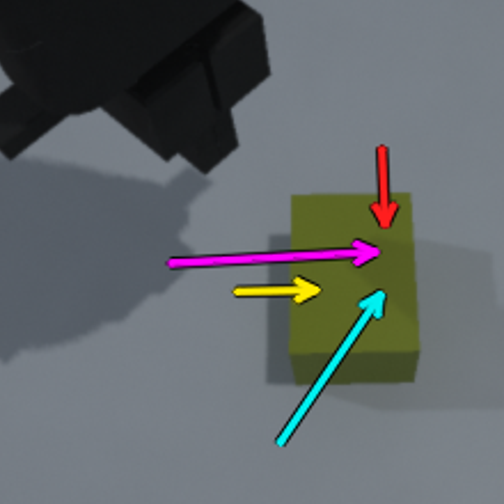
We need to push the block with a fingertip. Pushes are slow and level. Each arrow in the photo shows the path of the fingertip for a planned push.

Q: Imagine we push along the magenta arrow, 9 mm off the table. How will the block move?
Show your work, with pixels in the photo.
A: The push goes from [171, 263] to [374, 252].
In the photo, it goes mostly right.
The center of mass is at [353, 289]. Projected to the push's height, it's at [353, 297].
The push's line passes above the center of mass.
Pushing right, above the center of mass, turns it clockwise.
Answer: It slides, and turns clockwise by about 45° (seen from above).
